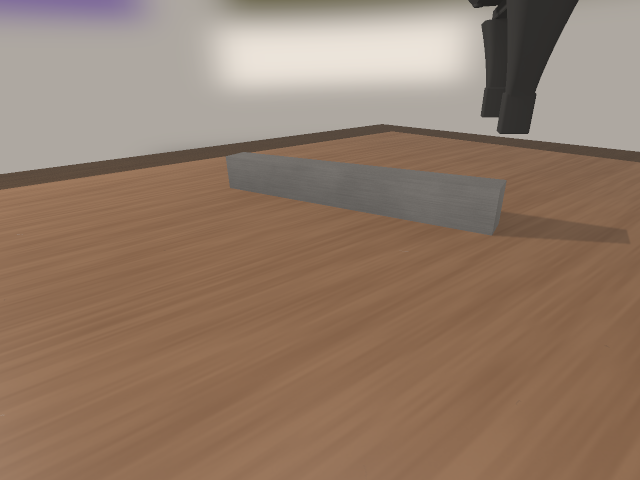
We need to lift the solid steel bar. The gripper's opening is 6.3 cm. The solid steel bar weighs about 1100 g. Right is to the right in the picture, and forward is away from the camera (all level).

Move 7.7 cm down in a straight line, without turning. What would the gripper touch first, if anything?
The table
